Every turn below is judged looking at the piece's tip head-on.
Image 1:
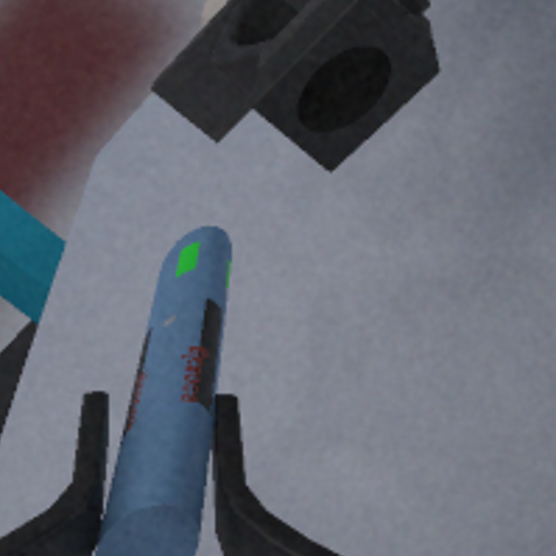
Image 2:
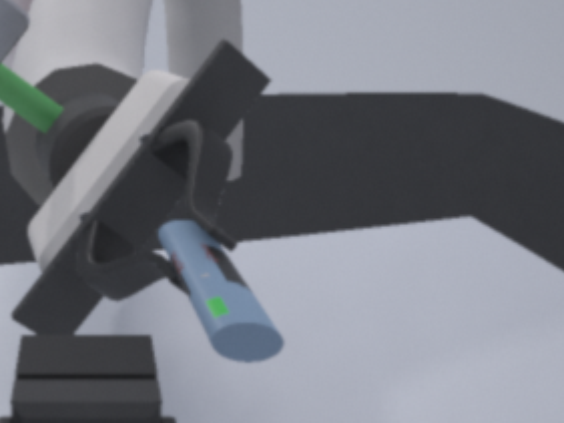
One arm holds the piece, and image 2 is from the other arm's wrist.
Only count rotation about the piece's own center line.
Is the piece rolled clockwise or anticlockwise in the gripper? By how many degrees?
anticlockwise, 25.9°

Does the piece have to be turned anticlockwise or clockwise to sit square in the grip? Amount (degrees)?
clockwise, 25.9°
